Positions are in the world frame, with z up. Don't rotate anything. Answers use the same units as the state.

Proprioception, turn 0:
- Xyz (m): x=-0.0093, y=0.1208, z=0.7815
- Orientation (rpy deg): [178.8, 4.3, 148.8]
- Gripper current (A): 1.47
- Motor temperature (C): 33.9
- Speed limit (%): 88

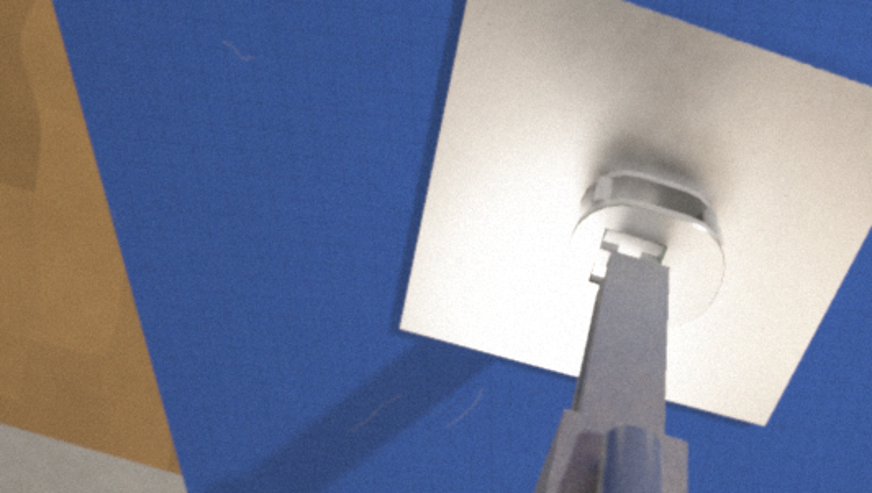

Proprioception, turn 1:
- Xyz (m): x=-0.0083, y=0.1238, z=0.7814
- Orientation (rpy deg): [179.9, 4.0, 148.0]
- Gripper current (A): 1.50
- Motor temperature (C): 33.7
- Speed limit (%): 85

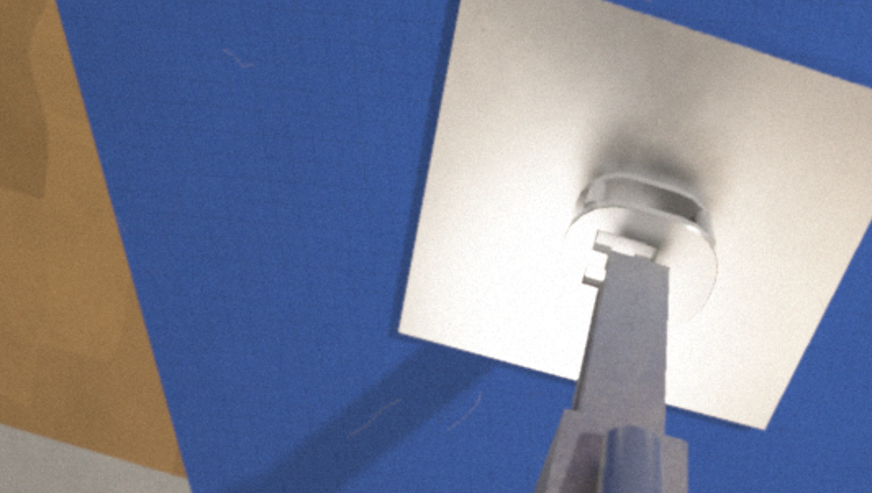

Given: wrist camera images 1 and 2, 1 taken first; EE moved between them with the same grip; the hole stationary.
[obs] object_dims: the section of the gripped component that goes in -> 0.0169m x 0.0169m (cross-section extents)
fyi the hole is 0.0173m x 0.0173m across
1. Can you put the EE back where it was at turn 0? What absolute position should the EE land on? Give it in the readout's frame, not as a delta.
x=-0.0093, y=0.1208, z=0.7815
